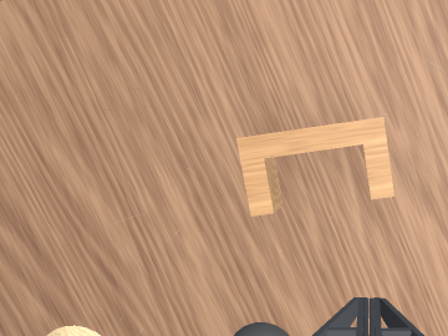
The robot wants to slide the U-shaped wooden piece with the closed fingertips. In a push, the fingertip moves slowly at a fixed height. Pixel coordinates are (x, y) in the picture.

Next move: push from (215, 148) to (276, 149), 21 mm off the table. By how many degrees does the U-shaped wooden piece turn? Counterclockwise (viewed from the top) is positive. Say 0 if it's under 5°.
0
